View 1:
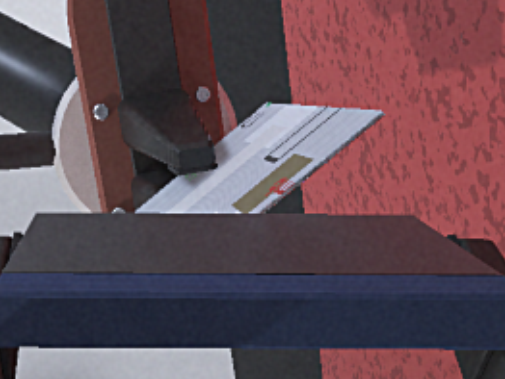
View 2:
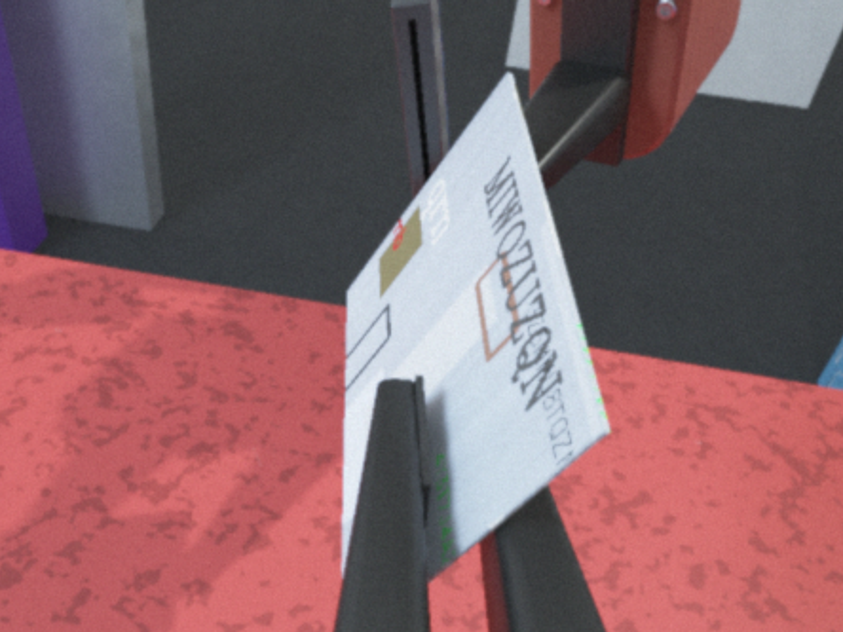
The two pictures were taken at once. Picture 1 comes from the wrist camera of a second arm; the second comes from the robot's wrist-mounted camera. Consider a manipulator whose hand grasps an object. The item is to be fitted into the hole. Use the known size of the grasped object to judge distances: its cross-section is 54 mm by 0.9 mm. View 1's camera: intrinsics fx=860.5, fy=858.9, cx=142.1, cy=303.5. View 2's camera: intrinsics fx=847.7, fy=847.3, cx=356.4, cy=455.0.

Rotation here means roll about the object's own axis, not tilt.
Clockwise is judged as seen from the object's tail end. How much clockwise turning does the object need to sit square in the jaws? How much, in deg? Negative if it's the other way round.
-30

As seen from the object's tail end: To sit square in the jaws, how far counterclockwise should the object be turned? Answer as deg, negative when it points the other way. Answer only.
30

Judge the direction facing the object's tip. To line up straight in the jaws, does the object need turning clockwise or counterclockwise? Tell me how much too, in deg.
Clockwise, 30°

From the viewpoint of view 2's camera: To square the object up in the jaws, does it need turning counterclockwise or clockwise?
Counterclockwise
